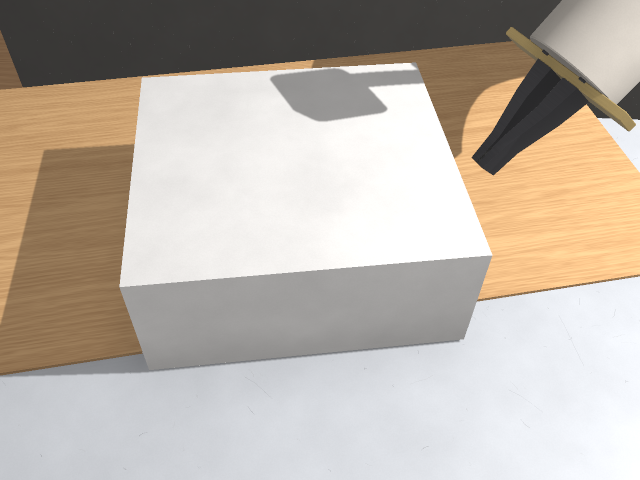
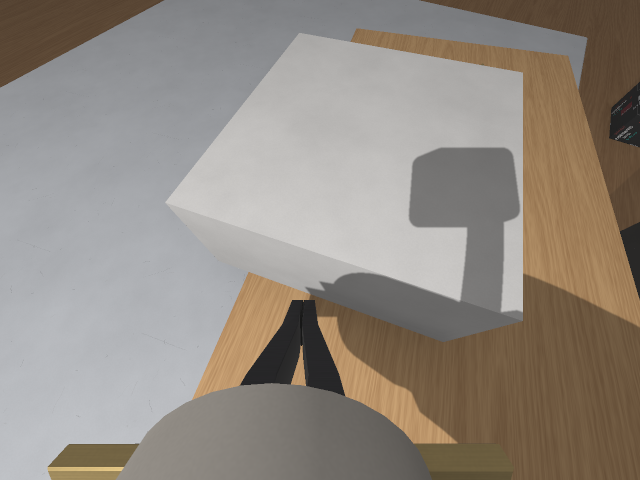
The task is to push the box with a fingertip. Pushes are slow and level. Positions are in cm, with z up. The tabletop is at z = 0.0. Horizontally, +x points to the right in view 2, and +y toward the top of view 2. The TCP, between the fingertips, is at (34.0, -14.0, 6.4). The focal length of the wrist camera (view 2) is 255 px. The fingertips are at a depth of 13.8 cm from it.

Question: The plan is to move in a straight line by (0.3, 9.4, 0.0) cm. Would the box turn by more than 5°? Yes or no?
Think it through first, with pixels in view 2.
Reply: The push goes from (303, 314) to (311, 179).
In view 2, it goes mostly up.
The center of mass is at (363, 171). Projected to the push's height, it's at (367, 151).
The push's line passes left of the center of mass.
Pushing up, left of the center of mass, turns it clockwise.
Answer: Yes

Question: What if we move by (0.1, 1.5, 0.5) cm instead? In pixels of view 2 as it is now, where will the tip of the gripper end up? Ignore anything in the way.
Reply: (305, 285)

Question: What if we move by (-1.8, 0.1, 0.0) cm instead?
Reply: (270, 313)

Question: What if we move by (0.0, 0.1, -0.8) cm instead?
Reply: (305, 315)

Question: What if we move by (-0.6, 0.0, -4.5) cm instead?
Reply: (299, 328)
